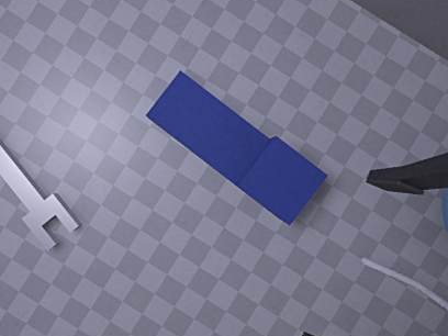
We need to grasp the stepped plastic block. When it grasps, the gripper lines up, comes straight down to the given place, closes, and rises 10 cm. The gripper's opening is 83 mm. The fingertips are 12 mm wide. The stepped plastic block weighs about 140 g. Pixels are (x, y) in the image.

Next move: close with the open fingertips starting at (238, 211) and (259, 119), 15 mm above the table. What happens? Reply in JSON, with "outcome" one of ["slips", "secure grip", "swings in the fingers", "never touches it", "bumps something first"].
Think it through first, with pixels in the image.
Way in: clear.
The fingers overlap it by 22 mm from their tips.
They meet a corner or a slope.
That's too steep for friction to hold.
Answer: {"outcome": "slips"}
